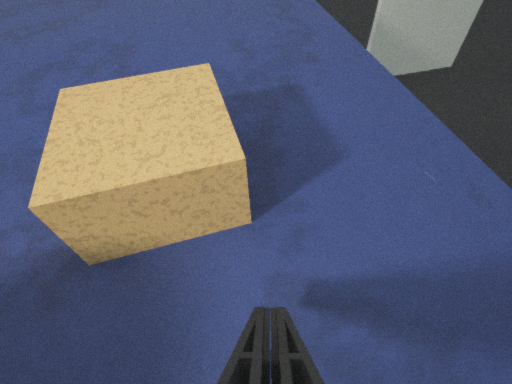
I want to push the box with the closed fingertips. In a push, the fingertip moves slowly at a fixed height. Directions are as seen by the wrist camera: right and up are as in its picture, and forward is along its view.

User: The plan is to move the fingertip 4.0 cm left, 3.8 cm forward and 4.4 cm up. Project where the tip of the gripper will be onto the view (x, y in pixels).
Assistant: [178, 187]

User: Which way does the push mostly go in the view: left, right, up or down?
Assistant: up

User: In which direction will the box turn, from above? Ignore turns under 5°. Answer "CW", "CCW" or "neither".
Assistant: neither

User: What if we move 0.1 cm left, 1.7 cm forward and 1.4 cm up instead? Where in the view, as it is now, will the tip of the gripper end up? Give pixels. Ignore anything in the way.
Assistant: [266, 263]

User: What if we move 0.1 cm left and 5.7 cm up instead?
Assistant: [268, 142]

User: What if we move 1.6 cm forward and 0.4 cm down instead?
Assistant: [268, 309]

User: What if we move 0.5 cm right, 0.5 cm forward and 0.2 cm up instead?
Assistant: [284, 307]

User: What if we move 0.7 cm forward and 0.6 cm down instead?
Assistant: [269, 325]
